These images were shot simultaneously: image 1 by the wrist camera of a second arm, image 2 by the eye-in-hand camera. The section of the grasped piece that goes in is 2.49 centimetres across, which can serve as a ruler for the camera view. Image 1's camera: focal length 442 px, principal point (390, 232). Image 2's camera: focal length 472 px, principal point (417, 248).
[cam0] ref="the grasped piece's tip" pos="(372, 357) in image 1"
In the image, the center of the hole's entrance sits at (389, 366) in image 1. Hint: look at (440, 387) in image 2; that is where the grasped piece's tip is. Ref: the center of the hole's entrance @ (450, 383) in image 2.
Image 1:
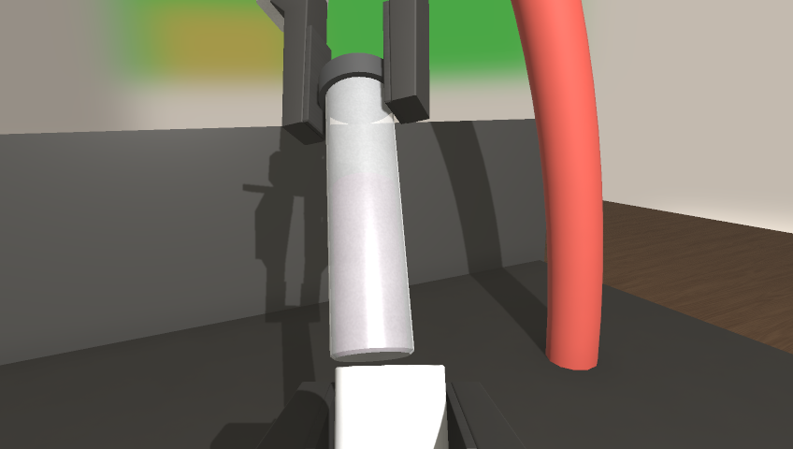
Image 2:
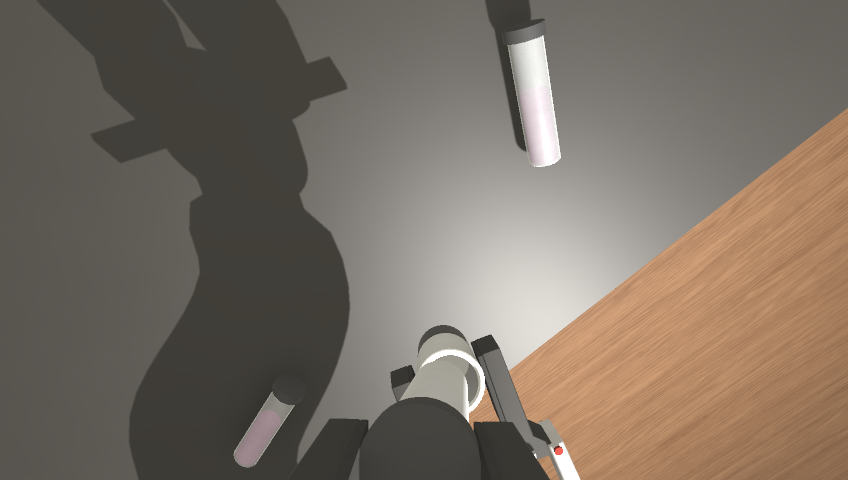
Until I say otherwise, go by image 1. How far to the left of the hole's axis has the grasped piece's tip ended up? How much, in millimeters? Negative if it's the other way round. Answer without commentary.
5.1
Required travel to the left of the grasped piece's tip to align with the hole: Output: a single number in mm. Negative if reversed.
-5.1
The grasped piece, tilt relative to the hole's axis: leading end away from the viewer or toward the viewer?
Toward
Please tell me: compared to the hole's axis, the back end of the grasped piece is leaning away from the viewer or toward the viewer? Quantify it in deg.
6 degrees away
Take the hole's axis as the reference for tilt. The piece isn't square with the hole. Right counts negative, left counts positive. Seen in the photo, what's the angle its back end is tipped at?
3°
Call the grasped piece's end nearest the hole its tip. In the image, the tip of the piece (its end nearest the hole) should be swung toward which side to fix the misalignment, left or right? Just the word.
left
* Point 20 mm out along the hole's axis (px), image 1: (388, 297)
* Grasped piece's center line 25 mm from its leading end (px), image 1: (368, 275)
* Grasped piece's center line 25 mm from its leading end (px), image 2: (437, 399)
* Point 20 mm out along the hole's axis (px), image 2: (453, 396)
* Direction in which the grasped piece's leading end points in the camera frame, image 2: [0.10, 0.10, 0.99]
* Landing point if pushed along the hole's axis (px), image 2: (439, 386)
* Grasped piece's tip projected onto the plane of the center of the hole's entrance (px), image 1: (372, 366)
